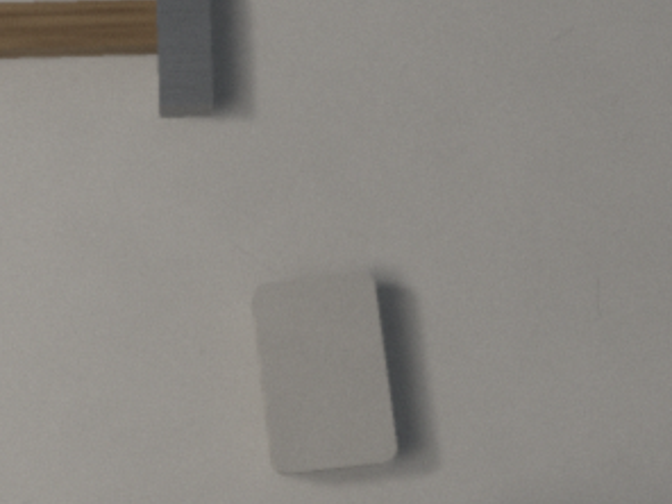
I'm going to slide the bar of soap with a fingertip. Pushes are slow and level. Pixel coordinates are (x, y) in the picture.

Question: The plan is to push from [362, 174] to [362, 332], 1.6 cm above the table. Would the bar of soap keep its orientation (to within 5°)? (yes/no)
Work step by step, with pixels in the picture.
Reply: In the picture, it goes mostly down.
The center of mass is at [322, 374].
The push's line passes right of the center of mass.
Pushing down, right of the center of mass, turns it clockwise.
Answer: no
